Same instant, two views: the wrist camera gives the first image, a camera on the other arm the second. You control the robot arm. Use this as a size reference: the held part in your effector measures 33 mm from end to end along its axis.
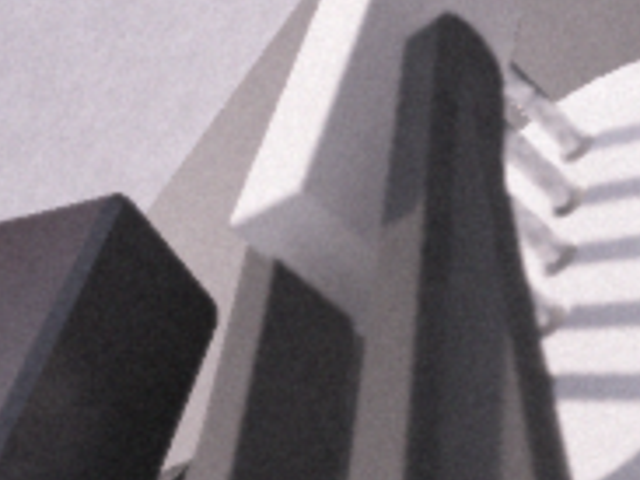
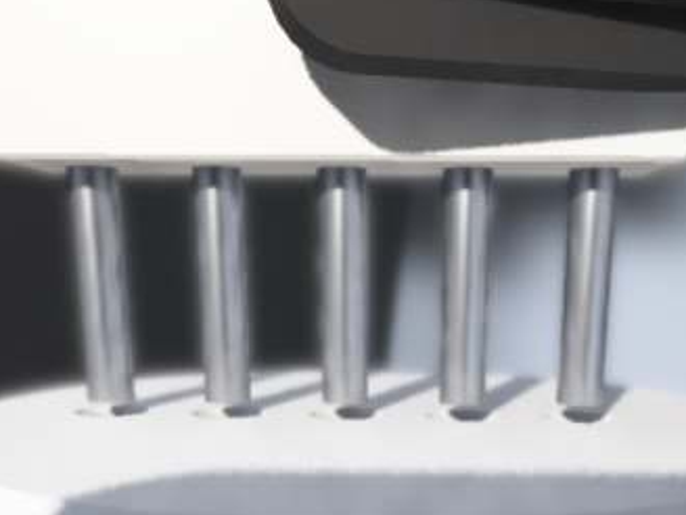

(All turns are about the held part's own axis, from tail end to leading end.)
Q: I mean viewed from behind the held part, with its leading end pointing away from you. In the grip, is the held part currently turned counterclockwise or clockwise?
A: Clockwise
